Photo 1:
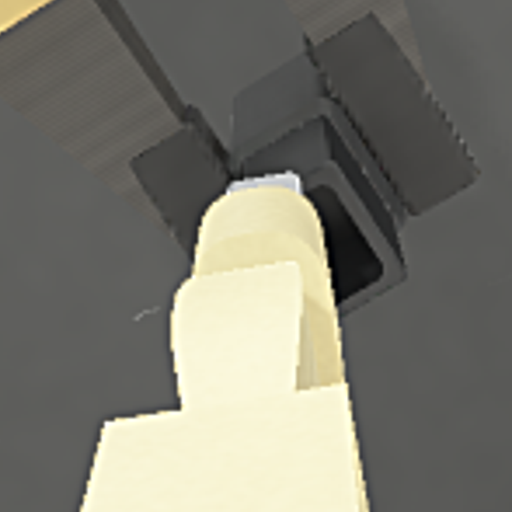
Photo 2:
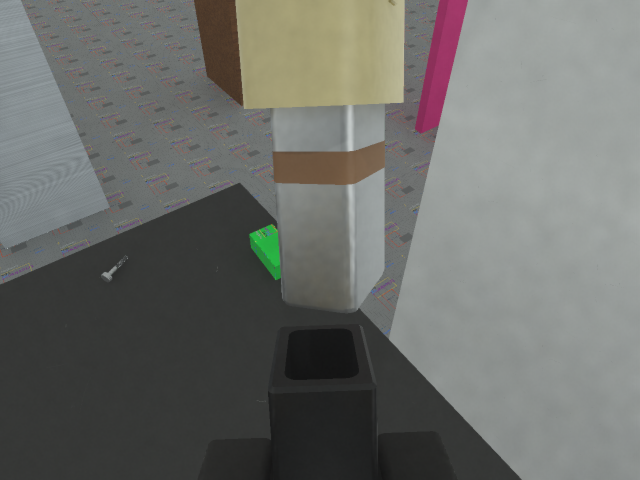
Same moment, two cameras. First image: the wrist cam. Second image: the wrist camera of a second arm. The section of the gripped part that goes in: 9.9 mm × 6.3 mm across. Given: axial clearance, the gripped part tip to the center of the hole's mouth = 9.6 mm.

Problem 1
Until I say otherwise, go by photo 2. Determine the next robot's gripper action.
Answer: Swing the gripped part's tail end 2 deg away from the camera, pivoting on its tip. Roll it 22 deg counterclockwise, as seen from its tail end. Move the gripped part 1.7 mm left and 6.8 mm away from the camera. Then guide it straight in.
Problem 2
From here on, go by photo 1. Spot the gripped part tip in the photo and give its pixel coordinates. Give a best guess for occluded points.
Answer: [272, 231]
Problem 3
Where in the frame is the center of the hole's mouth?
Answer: [325, 247]
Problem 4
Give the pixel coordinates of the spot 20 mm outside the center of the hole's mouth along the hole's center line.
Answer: [335, 333]
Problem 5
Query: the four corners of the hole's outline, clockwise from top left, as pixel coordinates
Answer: [260, 220], [327, 179], [389, 274], [322, 313]
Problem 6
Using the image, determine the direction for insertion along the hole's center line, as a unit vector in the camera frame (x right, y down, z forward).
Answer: [-0.01, -0.23, 0.97]
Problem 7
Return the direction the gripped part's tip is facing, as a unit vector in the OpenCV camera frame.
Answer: [0.01, -0.20, 0.98]
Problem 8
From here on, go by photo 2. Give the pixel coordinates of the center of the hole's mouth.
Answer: [321, 351]
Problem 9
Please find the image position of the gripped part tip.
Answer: [337, 287]
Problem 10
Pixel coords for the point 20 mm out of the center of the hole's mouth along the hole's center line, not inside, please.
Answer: [314, 158]
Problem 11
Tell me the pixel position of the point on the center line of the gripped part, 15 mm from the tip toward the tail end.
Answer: [331, 104]
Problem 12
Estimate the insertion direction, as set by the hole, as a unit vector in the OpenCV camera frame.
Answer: [0.03, 0.97, 0.23]
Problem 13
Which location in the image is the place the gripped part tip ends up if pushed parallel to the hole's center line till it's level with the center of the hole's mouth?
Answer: [339, 386]
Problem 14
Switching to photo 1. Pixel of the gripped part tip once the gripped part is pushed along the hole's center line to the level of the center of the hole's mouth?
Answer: [270, 196]
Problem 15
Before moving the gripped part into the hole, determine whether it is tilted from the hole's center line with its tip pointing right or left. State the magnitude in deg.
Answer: right, 1 deg
